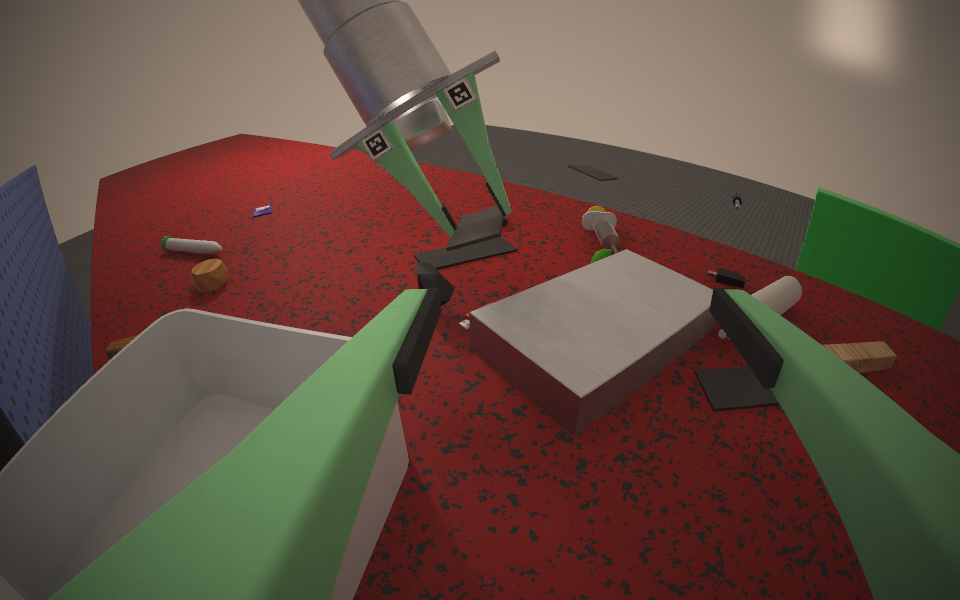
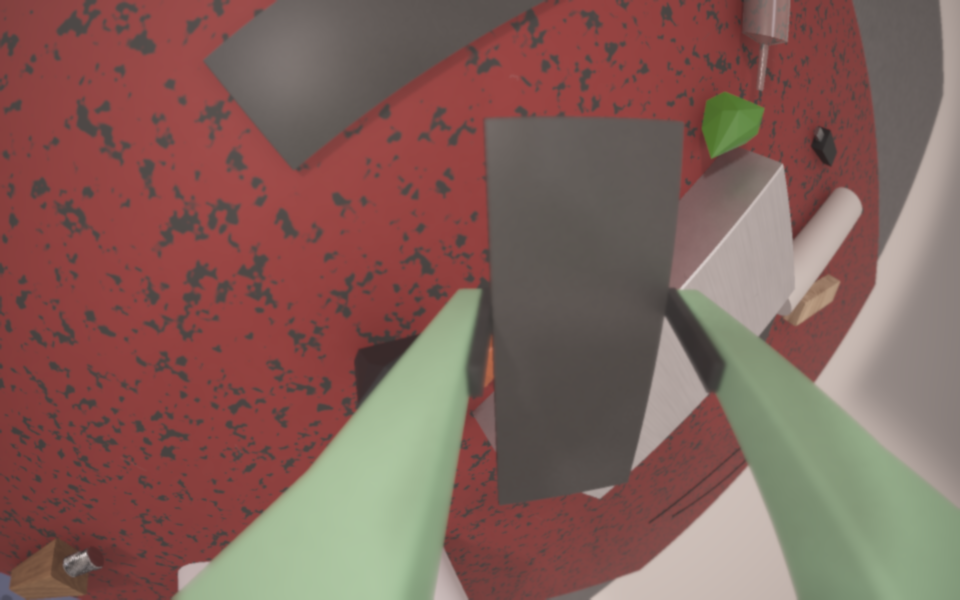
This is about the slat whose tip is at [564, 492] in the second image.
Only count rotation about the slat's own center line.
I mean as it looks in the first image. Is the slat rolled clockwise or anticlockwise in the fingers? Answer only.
Clockwise
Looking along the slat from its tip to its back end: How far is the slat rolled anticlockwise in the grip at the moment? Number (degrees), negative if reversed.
-12
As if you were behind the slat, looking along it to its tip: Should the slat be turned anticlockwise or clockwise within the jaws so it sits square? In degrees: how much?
Clockwise, 12°
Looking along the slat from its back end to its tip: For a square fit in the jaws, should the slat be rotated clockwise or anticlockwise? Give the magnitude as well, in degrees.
Clockwise, 12°
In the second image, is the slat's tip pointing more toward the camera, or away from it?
Away
